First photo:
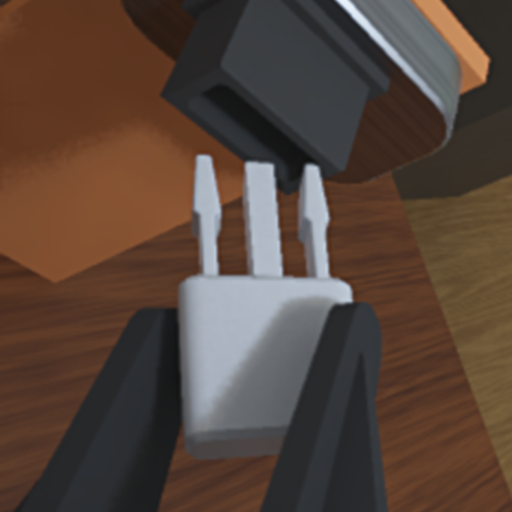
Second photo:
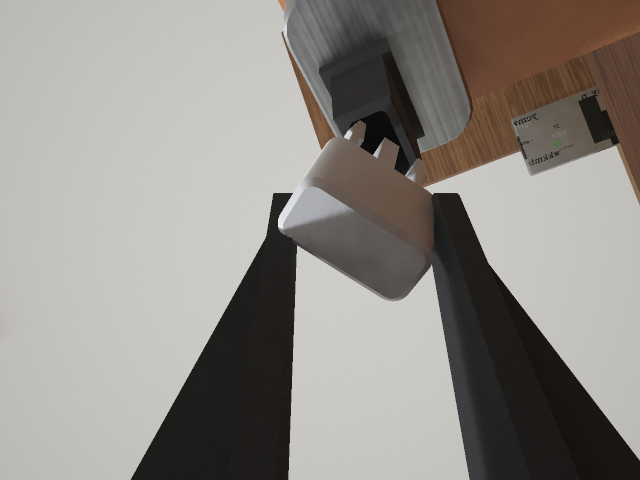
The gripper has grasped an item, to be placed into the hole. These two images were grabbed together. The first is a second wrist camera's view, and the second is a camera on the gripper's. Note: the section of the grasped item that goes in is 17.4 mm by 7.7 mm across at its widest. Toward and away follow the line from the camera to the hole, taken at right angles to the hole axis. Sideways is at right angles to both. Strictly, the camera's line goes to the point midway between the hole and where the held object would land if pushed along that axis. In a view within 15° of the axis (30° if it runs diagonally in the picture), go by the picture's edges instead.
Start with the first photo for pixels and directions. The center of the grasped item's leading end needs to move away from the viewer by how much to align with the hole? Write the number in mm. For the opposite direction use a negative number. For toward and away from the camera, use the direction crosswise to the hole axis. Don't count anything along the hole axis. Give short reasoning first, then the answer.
The first photo: leading end at (257, 175), hole at (256, 136)
The second photo: leading end at (381, 156), hole at (381, 150)
Let g be the gap along the axis, d the offset away from the first photo's camera, and s the offset to the right in the first photo
s ≈ 1.9 mm
In the first photo it looks 5.2 mm out along the axis: 0.74 g + 0.68 d - 0.01 s = 5.2
In the second photo it looks 1.2 mm out along the axis: 0.54 g - 0.55 d - 0.63 s = 1.2
Solving: g = 5.8 mm, d = 1.3 mm
Final answer: -1.3
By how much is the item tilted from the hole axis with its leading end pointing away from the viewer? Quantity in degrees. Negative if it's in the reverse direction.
-6
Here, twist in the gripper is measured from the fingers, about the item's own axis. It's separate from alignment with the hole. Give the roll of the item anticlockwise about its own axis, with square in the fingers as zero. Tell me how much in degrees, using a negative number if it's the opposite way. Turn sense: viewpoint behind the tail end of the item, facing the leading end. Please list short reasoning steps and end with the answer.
Across its leading end, its midline runs from (195, 170) to (314, 179)
Square in the fingers, that would run from (203, 185) to (310, 164)
So it's rolled about 31° clockwise
Final answer: -31
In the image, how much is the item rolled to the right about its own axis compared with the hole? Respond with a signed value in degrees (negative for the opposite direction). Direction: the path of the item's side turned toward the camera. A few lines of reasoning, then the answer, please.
Across its leading end, its midline runs from (195, 170) to (314, 179)
Matched to the hole, that would run from (208, 153) to (300, 194)
So it's rolled about 35° to the left
Final answer: -35
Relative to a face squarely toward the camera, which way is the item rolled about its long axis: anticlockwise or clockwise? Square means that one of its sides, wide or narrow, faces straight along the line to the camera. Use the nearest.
clockwise
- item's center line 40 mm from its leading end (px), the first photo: (277, 432)
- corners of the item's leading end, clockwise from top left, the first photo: (196, 154), (318, 166), (311, 193), (195, 184)
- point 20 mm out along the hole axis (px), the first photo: (216, 236)
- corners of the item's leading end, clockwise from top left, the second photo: (359, 119), (425, 162), (403, 192), (339, 151)
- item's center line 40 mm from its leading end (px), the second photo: (355, 238)
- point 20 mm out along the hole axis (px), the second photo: (391, 208)
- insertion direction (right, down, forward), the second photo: [-0.01, -0.66, 0.75]
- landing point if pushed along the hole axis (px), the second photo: (379, 141)
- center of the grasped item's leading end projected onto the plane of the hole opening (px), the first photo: (267, 147)
